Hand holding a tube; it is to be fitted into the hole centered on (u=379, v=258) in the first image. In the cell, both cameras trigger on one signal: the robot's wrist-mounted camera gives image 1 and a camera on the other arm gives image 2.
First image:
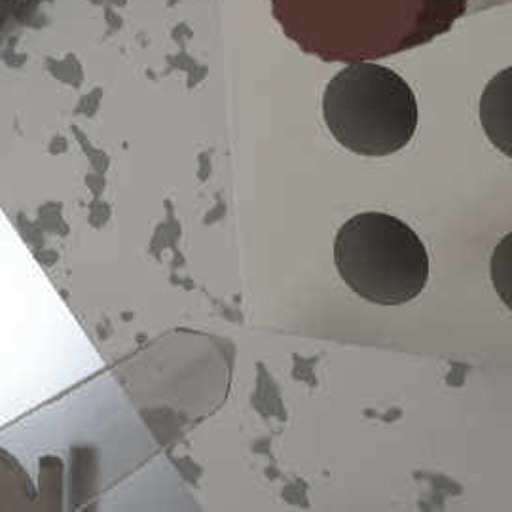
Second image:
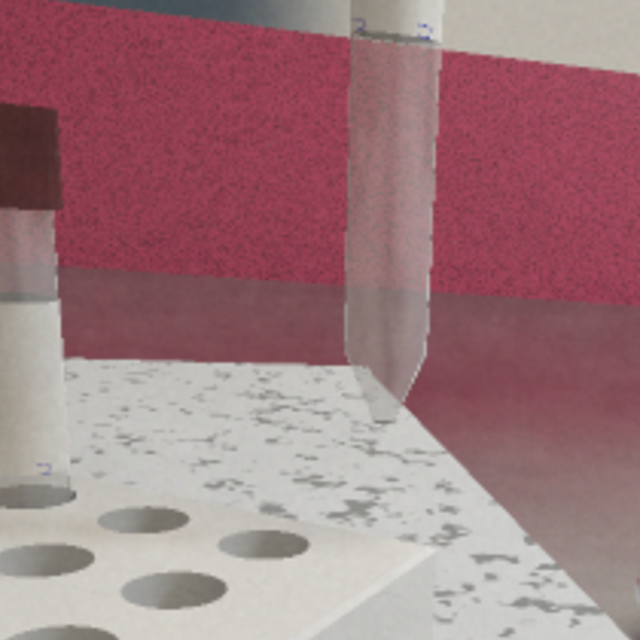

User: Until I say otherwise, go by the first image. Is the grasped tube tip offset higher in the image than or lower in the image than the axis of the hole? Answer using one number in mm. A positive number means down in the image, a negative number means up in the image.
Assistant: 9.6
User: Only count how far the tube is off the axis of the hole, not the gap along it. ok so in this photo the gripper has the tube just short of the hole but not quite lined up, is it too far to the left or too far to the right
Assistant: too far to the left
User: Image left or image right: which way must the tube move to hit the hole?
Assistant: Image right
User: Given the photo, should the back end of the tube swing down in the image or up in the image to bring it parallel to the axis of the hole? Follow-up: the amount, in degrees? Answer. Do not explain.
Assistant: 0.0°
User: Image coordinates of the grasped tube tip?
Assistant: (226, 347)
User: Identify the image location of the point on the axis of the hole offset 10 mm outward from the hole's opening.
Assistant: (348, 279)
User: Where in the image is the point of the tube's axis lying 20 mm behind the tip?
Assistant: (142, 401)
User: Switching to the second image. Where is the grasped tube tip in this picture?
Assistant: (383, 422)
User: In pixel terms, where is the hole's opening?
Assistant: (264, 544)
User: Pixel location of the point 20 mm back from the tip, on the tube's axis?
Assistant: (388, 268)
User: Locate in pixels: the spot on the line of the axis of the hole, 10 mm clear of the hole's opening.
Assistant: (264, 473)
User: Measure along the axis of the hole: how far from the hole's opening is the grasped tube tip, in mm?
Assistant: 17.4 mm
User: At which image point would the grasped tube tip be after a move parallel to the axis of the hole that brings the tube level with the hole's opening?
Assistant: (379, 544)
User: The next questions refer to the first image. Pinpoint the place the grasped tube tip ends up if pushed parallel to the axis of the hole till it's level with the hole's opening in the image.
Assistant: (287, 307)
